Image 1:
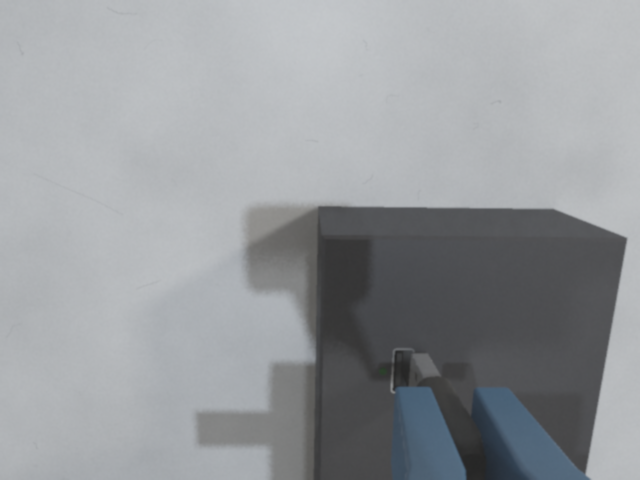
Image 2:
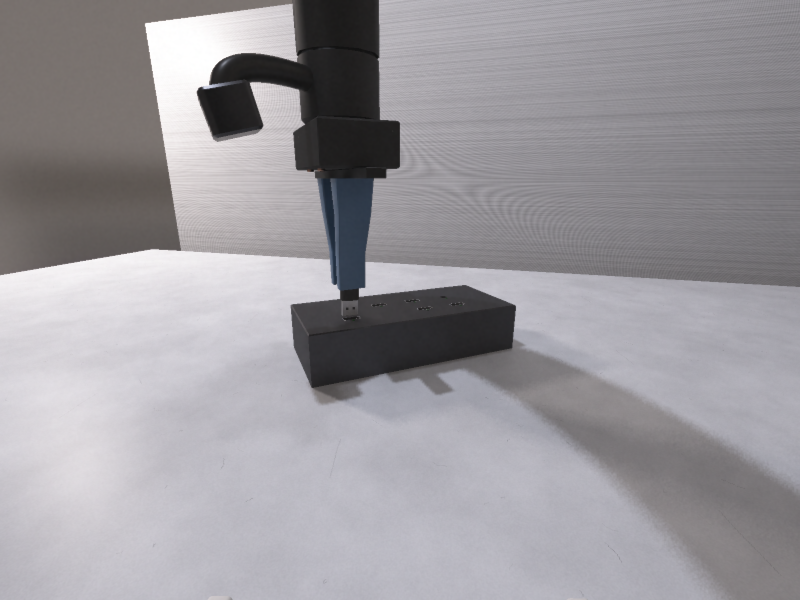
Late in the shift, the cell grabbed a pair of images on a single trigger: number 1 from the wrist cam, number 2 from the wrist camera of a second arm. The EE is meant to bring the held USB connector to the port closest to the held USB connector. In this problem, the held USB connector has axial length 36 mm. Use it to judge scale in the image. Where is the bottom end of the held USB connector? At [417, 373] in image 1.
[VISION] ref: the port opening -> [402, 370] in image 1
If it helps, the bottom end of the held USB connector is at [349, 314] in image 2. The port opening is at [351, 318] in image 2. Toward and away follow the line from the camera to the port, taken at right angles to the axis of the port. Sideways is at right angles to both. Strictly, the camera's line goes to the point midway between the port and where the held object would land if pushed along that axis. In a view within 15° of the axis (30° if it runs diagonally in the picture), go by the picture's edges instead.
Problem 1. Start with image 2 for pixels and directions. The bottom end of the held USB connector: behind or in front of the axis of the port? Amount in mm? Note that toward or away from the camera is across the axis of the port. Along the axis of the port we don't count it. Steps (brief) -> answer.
Image 2: tip at [349, 314], port at [351, 318]
Image 1: tip at [417, 373], port at [402, 370]
Let g be the gap along the axis, d the offset away from image 2's camera, and s the offset to the right in image 2
s ≈ -1.3 mm
In image 2 it looks 2.6 mm out along the axis: 0.95 g + 0.33 d = 2.6
In image 1 it looks 3.6 mm across the axis (right is positive): 0.79 d - 0.61 s = 3.6
Solving: g = 1.5 mm, d = 3.6 mm
Answer: 3.6 mm behind

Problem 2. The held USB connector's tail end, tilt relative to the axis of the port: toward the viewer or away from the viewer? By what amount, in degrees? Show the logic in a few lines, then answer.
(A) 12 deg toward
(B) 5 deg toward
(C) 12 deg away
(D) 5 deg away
If it were straight, the held USB connector would be seen about 71° from end-on
It's seen about 76° from end-on
Its tail end leans 76 - 71 = 5° away from the viewer, so its tip points toward the viewer
Answer: D

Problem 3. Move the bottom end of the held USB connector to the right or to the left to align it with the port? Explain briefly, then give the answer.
Tip at [349, 314], port at [351, 318]
Gap along the axis ≈ 1.5 mm
Pushed straight in, it lands at [349, 316]
Its miss has a component of 1.7 px to the left
Scale that way ≈ 1.31 px/mm
Offset = 1.7 / 1.31 = 1.3 mm
Answer: Right

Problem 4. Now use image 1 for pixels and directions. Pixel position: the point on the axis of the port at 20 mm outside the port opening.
[418, 414]

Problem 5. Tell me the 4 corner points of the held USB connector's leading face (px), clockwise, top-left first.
[410, 353], [427, 352], [424, 392], [407, 392]

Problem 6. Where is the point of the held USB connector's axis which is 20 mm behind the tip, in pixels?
[442, 421]

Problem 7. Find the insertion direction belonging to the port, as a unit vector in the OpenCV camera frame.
[-0.03, -0.25, 0.97]

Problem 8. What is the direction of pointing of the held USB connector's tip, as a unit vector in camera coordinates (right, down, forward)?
[-0.10, -0.29, 0.95]

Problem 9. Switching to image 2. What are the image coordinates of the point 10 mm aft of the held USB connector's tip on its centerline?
[349, 302]

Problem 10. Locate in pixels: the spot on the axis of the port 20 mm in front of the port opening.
[350, 293]

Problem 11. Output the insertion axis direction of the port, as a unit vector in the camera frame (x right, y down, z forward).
[0.00, 0.96, 0.28]

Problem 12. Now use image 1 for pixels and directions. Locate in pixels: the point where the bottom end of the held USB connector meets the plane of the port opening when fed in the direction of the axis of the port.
[416, 370]

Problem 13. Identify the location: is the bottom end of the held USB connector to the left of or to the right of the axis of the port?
Right
